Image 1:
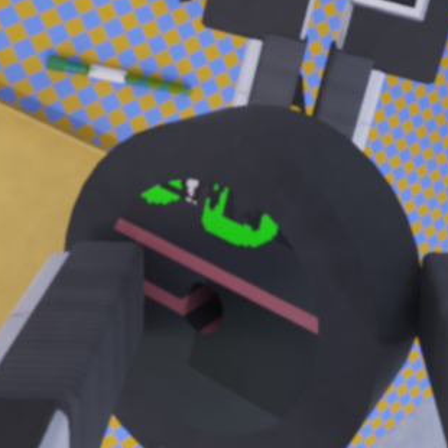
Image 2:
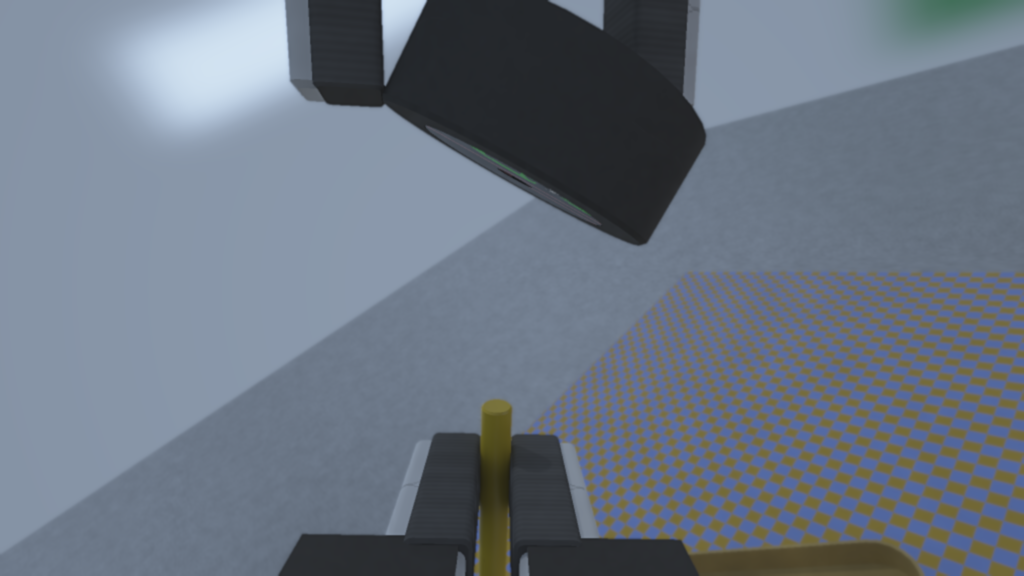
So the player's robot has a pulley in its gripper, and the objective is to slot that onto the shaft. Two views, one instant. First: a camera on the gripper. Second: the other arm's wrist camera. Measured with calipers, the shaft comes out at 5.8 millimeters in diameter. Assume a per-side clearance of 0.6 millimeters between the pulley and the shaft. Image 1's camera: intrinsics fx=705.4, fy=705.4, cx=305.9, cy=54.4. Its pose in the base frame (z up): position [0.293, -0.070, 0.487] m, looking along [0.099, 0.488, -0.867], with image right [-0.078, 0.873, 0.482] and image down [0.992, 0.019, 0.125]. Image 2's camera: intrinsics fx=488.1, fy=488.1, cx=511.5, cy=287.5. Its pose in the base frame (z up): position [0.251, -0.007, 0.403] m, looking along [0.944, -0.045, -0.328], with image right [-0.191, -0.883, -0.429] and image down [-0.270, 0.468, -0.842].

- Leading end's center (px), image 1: [269, 261]
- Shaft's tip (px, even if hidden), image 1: [291, 163]
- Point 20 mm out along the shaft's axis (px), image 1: [291, 190]
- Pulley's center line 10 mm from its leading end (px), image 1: [235, 284]
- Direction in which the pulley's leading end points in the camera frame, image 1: [0.45, -0.07, 0.89]
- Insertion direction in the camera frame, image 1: [-0.02, -0.10, 0.99]
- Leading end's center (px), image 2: [514, 178]
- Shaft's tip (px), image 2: [496, 405]
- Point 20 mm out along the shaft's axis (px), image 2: [499, 302]
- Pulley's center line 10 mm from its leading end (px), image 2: [542, 125]
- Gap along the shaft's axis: 41.1 mm
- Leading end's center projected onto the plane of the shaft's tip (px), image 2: [507, 390]
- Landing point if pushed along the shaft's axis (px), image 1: [275, 187]
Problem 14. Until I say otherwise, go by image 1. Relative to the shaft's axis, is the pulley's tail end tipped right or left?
Left
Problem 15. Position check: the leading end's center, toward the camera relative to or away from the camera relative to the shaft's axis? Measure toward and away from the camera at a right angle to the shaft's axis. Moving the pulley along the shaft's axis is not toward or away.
Away
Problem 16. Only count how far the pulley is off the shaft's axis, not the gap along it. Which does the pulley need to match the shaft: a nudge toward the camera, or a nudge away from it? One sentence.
It needs a nudge toward the camera.
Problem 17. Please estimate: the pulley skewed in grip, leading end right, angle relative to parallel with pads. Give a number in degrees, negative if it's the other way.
+28
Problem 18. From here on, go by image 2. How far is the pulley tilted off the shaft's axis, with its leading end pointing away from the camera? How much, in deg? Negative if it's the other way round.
-7
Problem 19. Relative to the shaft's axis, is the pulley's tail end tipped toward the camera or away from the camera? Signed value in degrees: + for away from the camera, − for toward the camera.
+7
